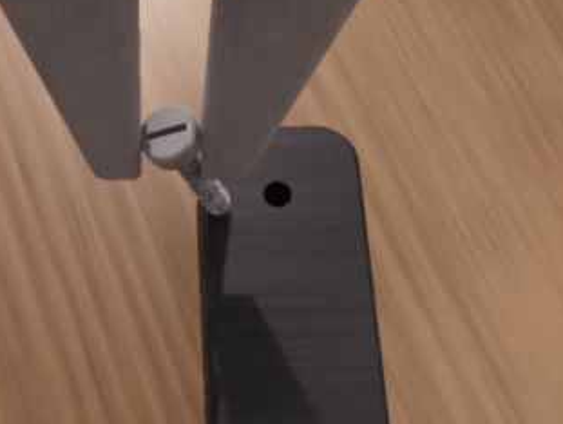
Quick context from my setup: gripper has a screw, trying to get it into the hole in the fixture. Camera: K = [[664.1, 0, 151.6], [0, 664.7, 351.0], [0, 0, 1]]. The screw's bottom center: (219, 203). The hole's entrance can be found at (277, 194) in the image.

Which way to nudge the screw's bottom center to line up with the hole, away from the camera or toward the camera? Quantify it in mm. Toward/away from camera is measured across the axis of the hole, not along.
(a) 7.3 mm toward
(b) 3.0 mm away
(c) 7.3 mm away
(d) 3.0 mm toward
b
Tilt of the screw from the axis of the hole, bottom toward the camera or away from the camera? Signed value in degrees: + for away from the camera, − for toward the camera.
9
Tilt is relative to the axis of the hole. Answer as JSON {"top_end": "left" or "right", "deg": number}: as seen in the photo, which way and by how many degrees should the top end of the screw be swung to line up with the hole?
{"top_end": "right", "deg": 17}
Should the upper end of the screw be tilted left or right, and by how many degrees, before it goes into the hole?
Right, 17 degrees
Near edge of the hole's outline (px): (274, 207)
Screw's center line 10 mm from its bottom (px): (194, 169)
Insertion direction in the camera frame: [0.04, 0.26, 0.97]
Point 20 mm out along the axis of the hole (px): (308, 88)
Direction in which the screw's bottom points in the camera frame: [0.36, 0.16, 0.92]
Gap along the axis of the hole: 0.6 mm
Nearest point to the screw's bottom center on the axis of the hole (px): (278, 191)
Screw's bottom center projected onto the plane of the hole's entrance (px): (218, 206)
